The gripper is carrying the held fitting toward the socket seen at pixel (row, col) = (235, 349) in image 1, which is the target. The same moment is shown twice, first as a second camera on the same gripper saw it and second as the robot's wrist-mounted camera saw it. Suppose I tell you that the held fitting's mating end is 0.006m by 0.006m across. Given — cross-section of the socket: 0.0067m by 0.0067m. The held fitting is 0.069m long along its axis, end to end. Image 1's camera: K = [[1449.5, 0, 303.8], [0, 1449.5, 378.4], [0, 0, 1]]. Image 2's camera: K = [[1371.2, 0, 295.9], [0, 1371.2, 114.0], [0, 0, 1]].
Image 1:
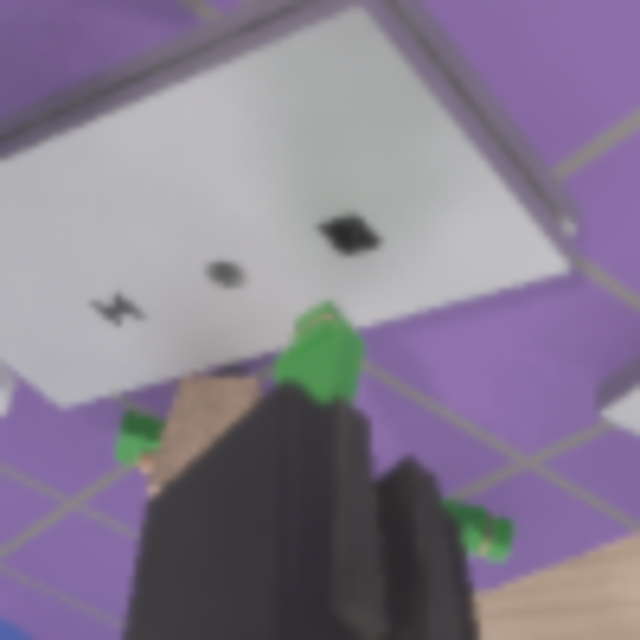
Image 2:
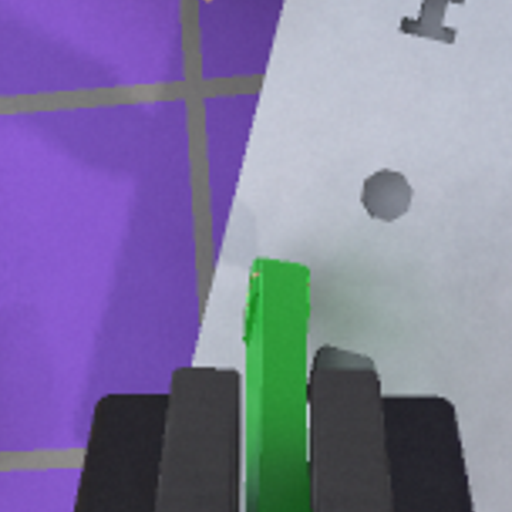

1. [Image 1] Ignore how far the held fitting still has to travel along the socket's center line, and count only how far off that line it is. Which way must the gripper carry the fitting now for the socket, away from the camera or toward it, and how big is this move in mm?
Toward the camera, 12.0 mm.

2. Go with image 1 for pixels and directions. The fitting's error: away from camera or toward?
Away from the camera.

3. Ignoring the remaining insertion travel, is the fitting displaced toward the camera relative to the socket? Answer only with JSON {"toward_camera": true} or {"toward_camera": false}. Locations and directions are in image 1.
{"toward_camera": false}

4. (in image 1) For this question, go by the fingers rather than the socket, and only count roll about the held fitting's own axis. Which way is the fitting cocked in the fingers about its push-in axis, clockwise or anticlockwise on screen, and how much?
clockwise, 9°

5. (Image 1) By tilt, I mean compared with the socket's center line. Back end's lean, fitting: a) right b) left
a

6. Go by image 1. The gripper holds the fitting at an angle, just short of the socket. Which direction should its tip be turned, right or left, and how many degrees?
Right, 4 degrees

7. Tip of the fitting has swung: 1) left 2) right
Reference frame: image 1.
1

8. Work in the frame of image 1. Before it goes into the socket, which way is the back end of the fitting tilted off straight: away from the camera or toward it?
The back end is tilted 23° toward the camera.

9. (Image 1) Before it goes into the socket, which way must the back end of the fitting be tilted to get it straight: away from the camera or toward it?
The back end must be tilted 23° away from the camera.

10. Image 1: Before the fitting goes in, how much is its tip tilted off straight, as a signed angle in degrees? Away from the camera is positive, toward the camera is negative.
+23°
